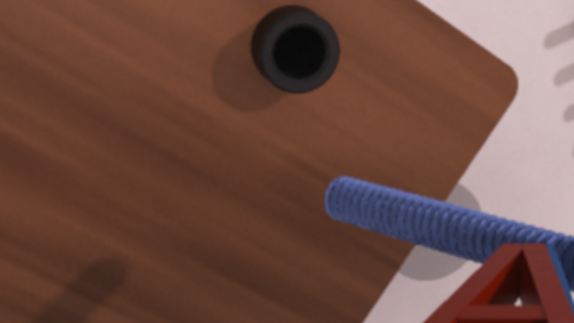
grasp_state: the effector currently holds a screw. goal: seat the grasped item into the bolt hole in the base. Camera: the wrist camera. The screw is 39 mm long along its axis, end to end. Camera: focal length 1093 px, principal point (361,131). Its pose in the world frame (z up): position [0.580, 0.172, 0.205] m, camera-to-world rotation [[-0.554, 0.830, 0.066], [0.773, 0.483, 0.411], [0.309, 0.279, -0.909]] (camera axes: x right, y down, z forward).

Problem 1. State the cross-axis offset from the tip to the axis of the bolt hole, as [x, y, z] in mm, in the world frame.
[-10.4, -7.1, 0.0]

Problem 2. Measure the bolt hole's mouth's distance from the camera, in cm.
13.3 cm

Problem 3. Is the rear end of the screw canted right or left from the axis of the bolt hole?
Right

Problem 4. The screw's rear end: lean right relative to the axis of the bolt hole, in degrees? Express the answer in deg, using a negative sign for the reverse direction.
24

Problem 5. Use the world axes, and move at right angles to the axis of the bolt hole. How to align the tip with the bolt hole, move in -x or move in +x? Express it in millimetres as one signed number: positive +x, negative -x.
-10

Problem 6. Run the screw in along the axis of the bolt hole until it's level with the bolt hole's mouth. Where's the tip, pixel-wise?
(300,152)

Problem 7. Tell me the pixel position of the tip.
(339,197)

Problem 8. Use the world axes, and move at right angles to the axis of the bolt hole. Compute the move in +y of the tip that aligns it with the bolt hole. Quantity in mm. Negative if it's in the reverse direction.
-7

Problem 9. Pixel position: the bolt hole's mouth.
(300,53)

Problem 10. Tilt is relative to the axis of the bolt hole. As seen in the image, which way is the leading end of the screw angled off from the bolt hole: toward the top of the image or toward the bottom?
bottom

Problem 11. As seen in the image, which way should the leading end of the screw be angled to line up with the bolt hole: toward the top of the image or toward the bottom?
top

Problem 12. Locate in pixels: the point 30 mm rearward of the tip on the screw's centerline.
(555,258)

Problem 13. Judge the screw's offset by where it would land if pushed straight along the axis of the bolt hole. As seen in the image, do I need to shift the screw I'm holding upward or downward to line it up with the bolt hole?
upward

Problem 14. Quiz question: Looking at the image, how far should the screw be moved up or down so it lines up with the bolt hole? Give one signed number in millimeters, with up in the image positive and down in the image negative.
+13 mm

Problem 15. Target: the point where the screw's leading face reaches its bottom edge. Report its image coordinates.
(340,218)

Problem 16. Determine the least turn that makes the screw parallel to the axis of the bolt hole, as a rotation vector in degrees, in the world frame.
[17, 18, 0]

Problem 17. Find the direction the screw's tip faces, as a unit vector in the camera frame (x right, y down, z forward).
[-0.67, -0.14, 0.73]
